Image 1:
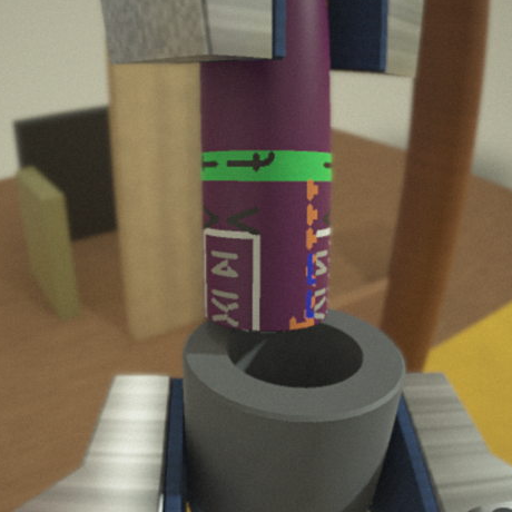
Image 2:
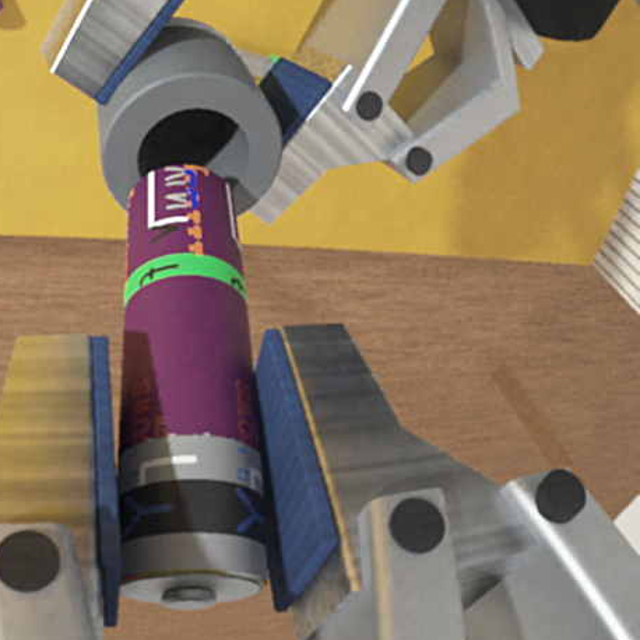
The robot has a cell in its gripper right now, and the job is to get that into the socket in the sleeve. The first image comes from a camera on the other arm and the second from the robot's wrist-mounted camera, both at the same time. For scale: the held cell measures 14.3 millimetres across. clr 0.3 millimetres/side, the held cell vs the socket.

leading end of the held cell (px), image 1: (265, 314)
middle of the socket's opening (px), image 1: (295, 348)
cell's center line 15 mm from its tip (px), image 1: (266, 184)
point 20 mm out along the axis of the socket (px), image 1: (309, 161)
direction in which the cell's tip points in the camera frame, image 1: [0.02, 0.96, 0.29]
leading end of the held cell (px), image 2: (181, 203)
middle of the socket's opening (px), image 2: (194, 159)
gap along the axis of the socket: 1.3 mm
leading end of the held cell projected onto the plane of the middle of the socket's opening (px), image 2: (180, 198)
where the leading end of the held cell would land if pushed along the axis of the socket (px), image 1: (264, 324)
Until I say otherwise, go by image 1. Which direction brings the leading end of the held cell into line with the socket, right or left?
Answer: right
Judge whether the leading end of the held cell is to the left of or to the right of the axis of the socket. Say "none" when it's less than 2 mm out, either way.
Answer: left
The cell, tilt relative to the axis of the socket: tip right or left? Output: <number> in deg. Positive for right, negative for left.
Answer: 3
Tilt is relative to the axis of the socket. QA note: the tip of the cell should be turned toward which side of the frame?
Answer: Left
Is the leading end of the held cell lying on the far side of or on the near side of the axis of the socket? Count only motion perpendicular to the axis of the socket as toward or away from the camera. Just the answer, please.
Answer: far side
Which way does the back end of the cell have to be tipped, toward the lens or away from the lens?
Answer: Toward the lens
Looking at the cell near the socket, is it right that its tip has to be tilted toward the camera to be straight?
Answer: No
